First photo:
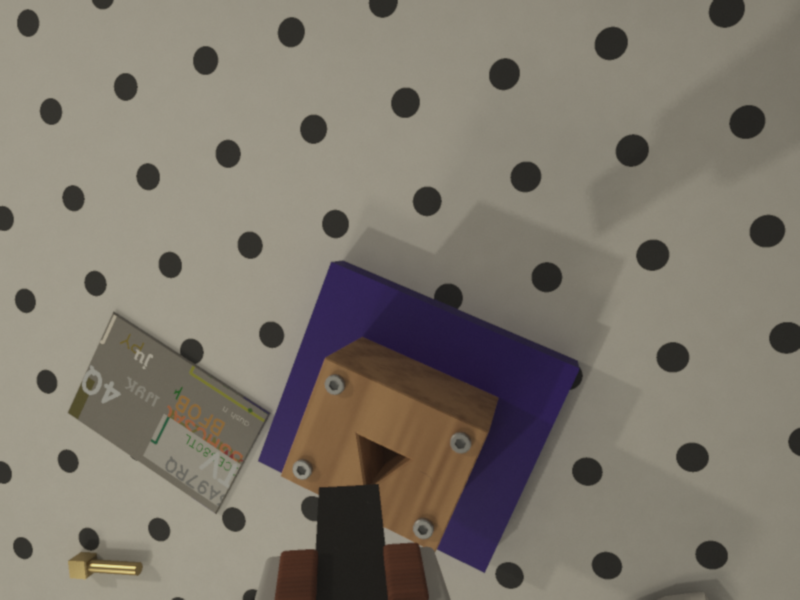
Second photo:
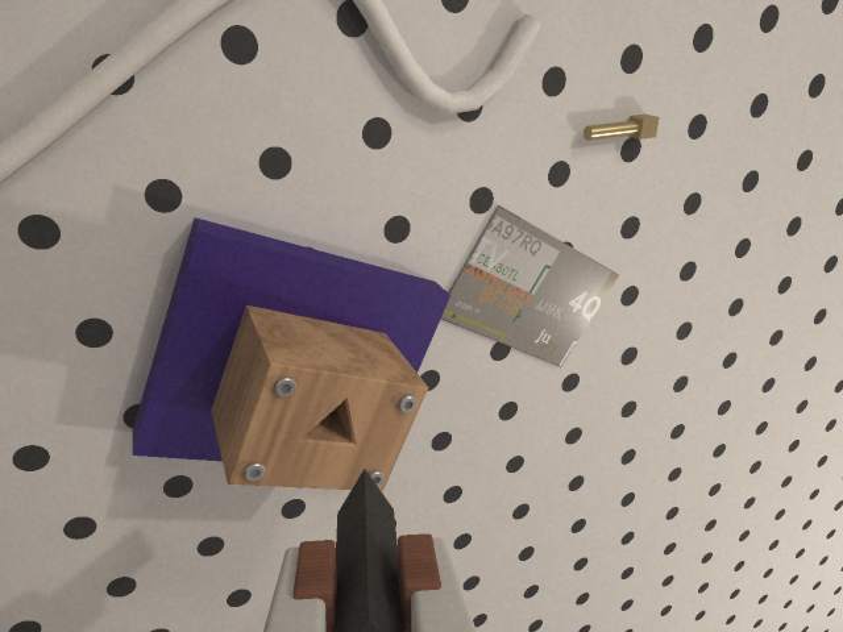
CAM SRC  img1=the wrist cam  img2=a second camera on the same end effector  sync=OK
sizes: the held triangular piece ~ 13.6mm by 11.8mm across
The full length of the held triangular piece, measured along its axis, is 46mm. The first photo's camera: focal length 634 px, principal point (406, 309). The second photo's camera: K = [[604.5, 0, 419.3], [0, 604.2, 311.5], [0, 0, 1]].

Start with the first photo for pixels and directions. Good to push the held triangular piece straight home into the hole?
Not yet. Tilt the held triangular piece's back end 18° left and 10° up in the image, pivoting on its tip. Turn it 21° clockwise, as seen from its back end. Shift the held triangular piece 1 mm down in the image. Then push it straight in.
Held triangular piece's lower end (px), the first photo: (349, 499)
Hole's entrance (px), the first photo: (378, 462)
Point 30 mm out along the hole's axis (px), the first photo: (343, 508)
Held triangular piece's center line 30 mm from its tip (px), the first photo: (351, 592)
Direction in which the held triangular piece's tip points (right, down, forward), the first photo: [-0.10, -0.28, 0.95]
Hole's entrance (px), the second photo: (334, 428)
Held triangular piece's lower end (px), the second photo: (365, 496)
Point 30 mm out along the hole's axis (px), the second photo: (371, 501)
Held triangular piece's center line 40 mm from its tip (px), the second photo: (368, 624)
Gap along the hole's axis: 27 mm
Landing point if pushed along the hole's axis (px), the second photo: (333, 431)
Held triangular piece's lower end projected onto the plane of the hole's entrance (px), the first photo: (379, 459)
